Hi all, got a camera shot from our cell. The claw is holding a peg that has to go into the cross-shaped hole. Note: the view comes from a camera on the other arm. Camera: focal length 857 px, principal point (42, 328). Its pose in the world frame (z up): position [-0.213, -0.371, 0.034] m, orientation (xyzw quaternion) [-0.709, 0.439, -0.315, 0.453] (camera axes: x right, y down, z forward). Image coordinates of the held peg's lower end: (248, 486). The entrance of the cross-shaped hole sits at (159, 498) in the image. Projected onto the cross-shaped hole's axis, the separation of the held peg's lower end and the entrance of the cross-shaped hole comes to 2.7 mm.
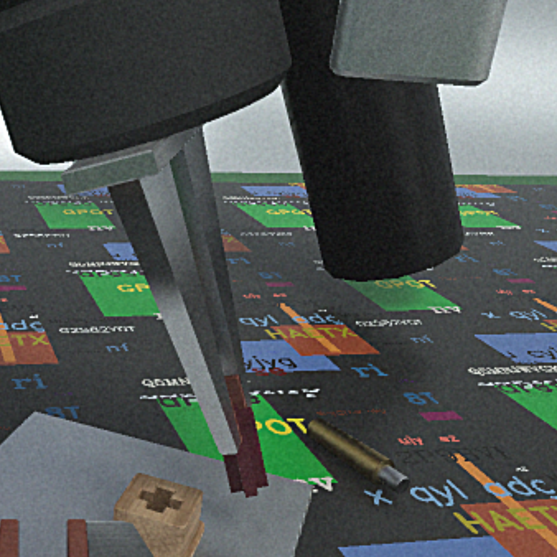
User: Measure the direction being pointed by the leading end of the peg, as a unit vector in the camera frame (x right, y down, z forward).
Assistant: [0.26, 0.90, 0.35]

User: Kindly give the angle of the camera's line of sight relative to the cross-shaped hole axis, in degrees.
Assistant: 57 degrees

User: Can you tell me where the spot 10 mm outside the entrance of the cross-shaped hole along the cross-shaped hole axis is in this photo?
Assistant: (162, 471)

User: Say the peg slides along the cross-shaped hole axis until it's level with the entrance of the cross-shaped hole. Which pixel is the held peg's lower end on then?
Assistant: (247, 493)

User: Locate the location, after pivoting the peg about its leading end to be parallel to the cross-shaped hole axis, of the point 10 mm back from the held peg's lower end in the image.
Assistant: (253, 459)

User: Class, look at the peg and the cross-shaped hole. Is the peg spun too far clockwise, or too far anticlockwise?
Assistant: anticlockwise

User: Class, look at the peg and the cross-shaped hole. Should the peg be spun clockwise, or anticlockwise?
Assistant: clockwise

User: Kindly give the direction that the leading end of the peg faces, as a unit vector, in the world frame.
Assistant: [0.10, -0.29, -0.95]

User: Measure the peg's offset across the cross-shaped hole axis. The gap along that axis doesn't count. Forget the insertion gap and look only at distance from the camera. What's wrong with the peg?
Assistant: Too far from the camera.

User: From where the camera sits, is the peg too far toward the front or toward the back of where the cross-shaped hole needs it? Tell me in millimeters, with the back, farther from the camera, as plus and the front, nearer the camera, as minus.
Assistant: +12.1 mm

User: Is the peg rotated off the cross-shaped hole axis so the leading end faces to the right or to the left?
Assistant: Right

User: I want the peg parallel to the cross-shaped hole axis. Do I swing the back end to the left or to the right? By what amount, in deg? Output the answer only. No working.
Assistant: Right, 18 degrees

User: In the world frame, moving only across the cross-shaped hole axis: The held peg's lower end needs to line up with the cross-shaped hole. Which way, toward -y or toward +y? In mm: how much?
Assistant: +y, 24.7 mm

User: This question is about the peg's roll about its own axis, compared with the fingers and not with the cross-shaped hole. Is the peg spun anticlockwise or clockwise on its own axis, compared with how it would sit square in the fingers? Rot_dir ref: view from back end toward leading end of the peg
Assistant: Anticlockwise

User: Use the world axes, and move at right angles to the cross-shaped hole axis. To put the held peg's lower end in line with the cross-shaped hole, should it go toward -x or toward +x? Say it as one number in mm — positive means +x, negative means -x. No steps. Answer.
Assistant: -16.8

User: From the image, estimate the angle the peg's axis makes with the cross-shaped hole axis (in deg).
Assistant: 18 degrees
